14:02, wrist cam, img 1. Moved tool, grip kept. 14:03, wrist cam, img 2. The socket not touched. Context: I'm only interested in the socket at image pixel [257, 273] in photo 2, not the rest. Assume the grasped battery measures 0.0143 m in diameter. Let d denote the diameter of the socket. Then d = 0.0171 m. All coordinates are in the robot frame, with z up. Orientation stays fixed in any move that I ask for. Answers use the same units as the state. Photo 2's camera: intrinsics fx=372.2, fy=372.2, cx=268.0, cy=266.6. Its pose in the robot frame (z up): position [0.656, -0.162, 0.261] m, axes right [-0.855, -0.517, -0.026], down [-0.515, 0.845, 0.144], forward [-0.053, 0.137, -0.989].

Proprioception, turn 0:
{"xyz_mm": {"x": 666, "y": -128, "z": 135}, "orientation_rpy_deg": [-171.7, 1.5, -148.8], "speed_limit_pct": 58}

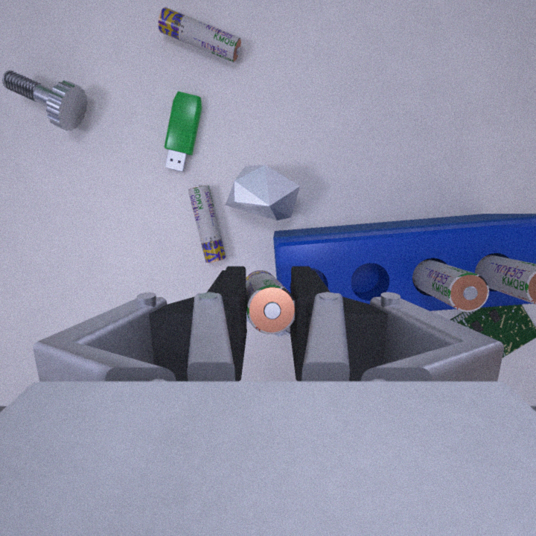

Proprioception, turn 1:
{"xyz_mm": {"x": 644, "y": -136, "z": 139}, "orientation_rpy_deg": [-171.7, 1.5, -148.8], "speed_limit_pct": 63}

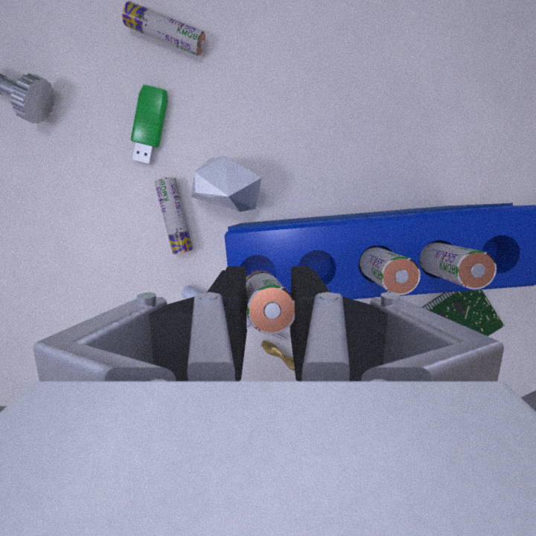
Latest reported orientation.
[-171.7, 1.5, -148.8]

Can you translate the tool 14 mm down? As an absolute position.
{"x": 644, "y": -136, "z": 125}

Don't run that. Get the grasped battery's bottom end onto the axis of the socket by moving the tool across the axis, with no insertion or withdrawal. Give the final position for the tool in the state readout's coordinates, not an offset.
{"x": 647, "y": -138, "z": 139}
